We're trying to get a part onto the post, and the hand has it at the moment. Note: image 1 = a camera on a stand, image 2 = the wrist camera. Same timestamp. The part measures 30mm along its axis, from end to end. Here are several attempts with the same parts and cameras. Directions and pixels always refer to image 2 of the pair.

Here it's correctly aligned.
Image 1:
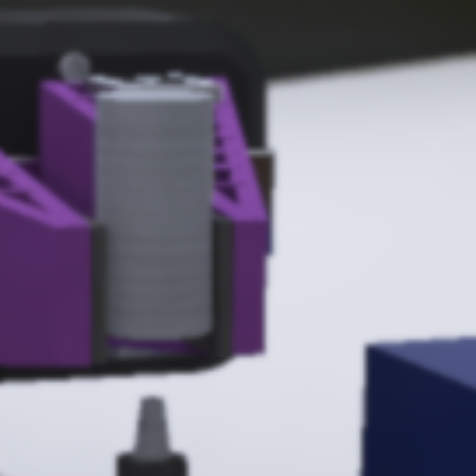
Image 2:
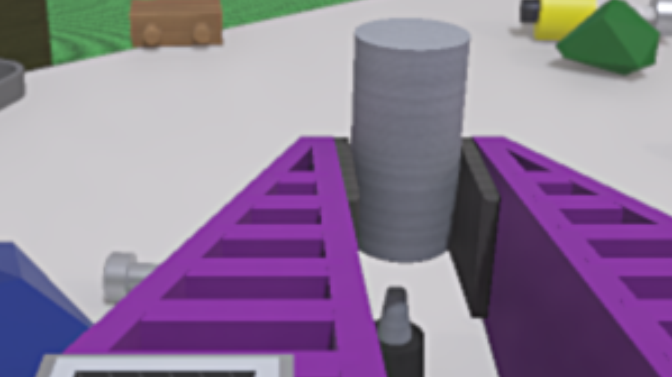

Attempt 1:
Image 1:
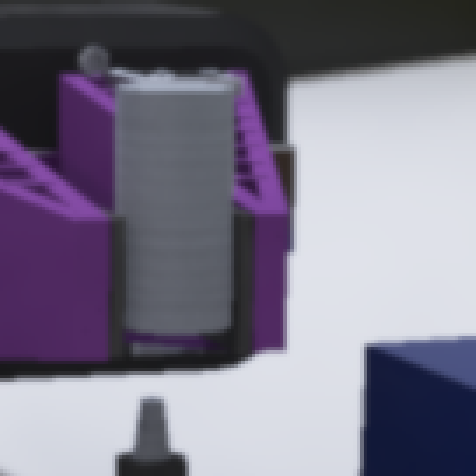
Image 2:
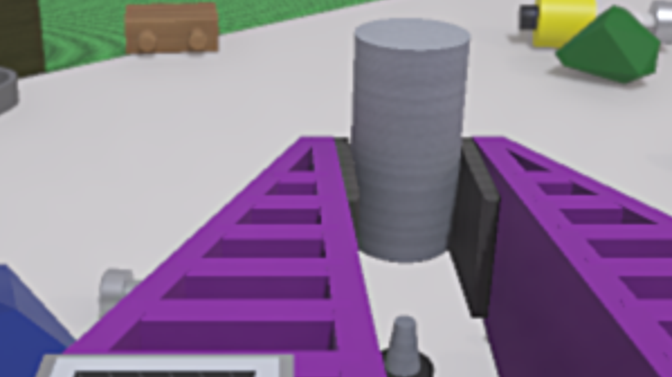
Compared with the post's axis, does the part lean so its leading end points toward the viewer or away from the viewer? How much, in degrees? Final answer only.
0 degrees
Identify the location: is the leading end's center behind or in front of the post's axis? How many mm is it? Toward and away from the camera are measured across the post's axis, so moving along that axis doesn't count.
Behind, 5.4 mm
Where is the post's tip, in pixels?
(405, 321)
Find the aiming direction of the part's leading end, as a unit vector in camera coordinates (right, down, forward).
[0.00, 0.92, 0.40]

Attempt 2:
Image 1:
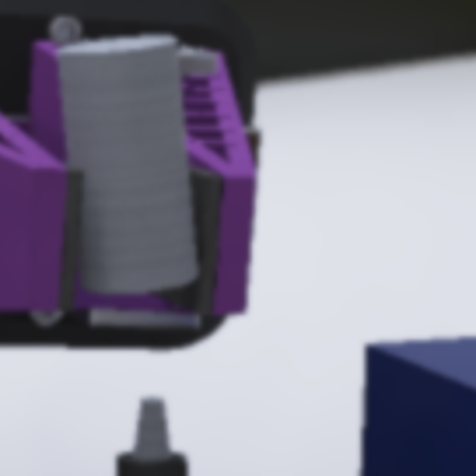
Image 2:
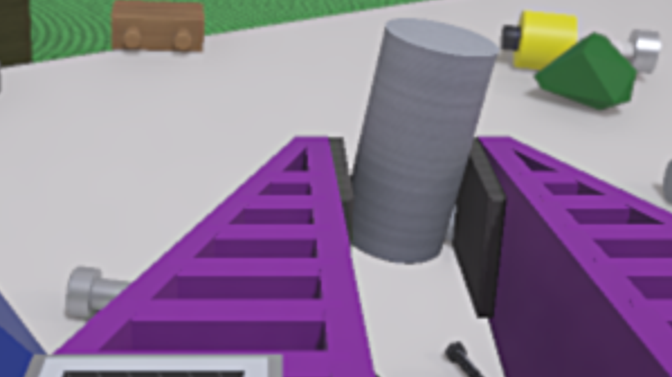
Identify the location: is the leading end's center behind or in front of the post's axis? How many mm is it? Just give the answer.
Behind, 3.9 mm
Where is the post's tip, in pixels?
(359, 341)
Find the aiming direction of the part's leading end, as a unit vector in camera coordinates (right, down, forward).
[-0.17, 0.90, 0.40]

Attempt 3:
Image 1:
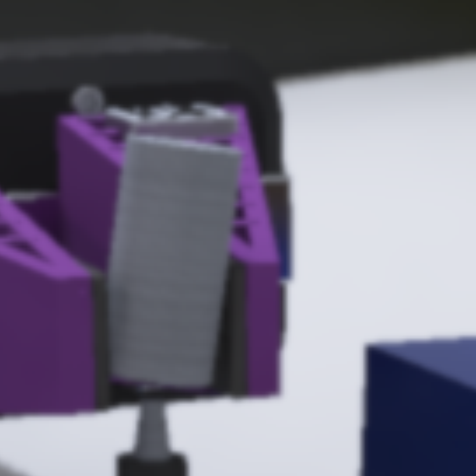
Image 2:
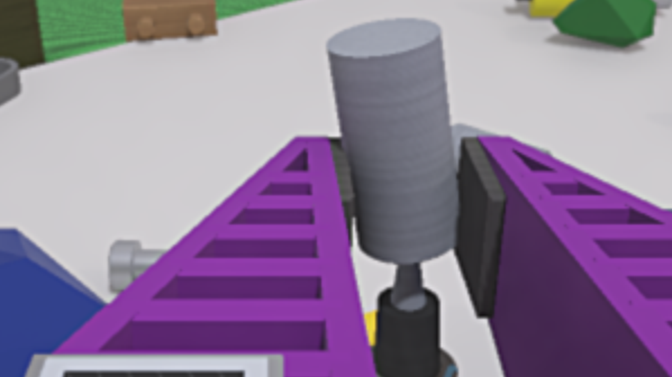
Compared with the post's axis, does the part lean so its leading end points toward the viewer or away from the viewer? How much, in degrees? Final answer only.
Away, 2 degrees
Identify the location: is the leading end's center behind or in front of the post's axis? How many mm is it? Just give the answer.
Behind, 0.1 mm
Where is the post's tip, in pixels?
(409, 255)
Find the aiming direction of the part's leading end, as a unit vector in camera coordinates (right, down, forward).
[0.17, 0.90, 0.41]
